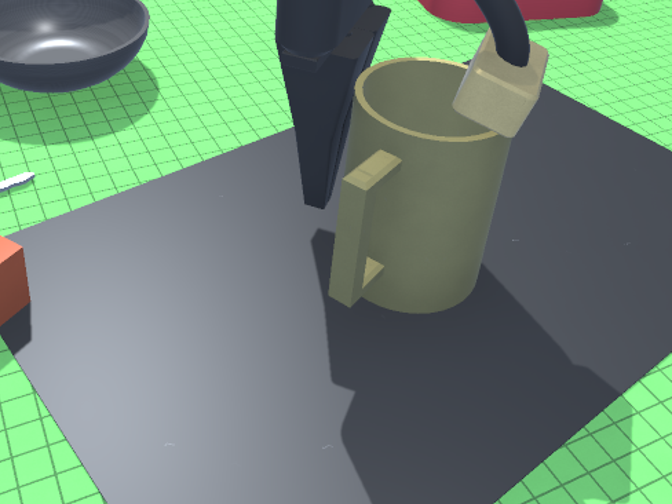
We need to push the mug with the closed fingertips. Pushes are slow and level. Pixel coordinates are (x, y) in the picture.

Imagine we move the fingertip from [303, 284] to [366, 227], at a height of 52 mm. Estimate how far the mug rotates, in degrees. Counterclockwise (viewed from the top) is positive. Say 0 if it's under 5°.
0
